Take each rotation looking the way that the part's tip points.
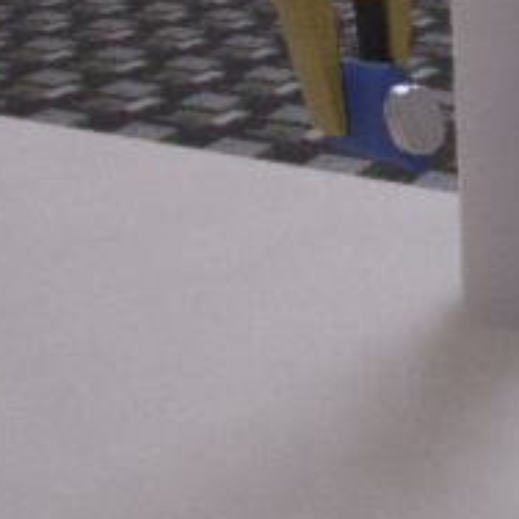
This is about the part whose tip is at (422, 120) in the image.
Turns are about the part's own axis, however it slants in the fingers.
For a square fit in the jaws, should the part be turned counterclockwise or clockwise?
Counterclockwise
